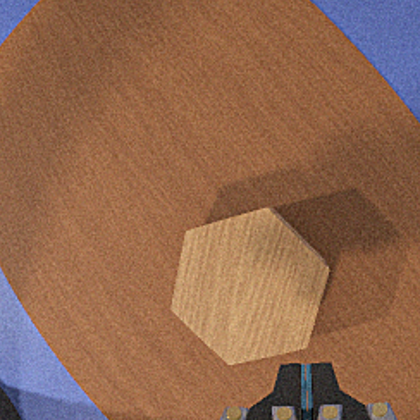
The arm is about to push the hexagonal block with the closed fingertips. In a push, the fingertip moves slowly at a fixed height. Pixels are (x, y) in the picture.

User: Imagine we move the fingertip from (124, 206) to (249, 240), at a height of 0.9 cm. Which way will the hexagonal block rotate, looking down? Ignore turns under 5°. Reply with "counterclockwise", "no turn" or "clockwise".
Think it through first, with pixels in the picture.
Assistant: In the picture, it goes mostly right.
The center of mass is at (250, 284).
The push's line passes above the center of mass.
Pushing right, above the center of mass, turns it clockwise.
Answer: clockwise
